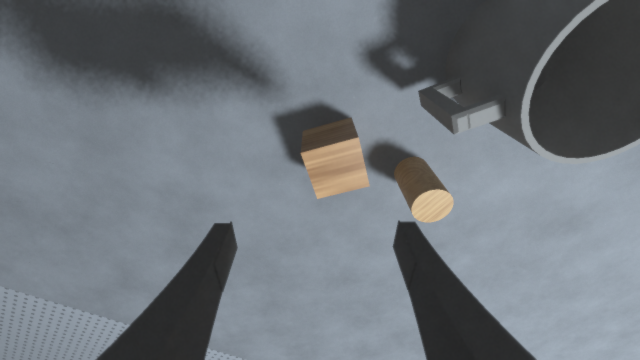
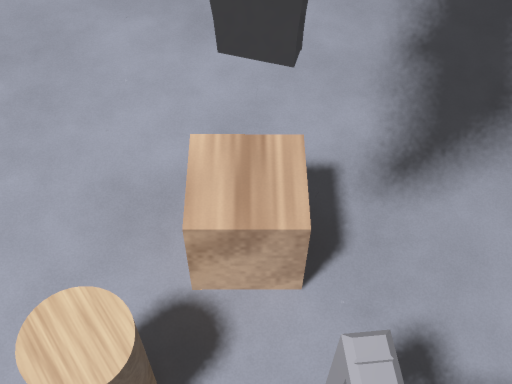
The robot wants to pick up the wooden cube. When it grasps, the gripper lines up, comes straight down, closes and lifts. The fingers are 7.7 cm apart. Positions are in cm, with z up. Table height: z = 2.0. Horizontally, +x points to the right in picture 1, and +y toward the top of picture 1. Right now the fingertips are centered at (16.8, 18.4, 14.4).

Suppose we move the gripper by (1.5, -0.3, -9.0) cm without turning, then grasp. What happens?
It's held firmly, and lifts cleanly.

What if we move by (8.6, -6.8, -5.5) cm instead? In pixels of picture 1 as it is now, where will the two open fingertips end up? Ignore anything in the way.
(375, 247) and (471, 246)

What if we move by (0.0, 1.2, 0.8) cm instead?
(225, 228) and (403, 227)

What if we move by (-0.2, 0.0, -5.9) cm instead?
(254, 172) and (369, 172)

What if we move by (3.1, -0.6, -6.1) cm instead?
(305, 177) and (416, 177)

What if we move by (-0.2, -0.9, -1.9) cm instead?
(242, 222) and (379, 222)

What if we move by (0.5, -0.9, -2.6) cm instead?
(258, 215) and (390, 214)

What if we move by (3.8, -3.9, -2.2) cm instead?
(314, 255) and (435, 254)

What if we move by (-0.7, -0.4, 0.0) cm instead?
(222, 241) and (380, 240)
